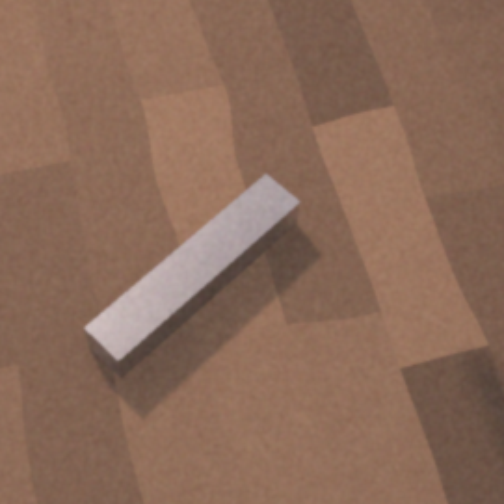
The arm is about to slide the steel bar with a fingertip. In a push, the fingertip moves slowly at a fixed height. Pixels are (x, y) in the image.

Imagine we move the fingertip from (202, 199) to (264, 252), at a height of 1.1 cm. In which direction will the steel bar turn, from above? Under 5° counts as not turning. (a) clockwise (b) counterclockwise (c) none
a
